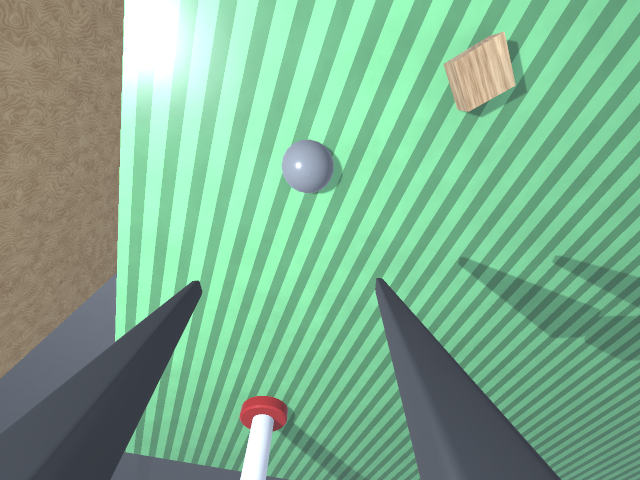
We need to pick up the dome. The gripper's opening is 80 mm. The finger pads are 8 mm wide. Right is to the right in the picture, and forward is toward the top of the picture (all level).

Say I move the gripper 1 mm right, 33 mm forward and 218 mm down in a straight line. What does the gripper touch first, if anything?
The table
